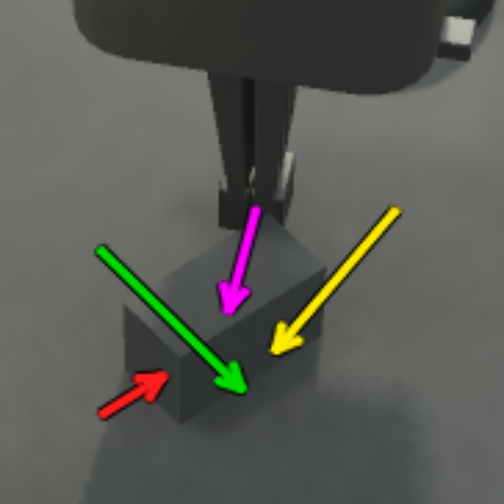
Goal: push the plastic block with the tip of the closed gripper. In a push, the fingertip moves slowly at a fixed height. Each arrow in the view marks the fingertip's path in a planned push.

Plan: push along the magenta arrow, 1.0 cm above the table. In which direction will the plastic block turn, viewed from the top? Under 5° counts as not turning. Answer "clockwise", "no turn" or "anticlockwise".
clockwise
